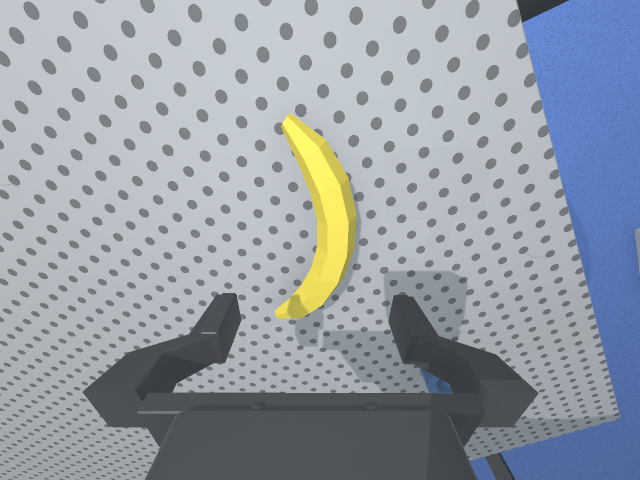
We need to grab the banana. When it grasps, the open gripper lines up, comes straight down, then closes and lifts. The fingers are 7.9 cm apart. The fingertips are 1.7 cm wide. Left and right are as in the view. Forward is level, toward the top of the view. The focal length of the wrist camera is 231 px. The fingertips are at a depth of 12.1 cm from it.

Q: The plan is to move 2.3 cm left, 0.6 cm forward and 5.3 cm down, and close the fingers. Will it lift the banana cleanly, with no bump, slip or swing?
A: No.
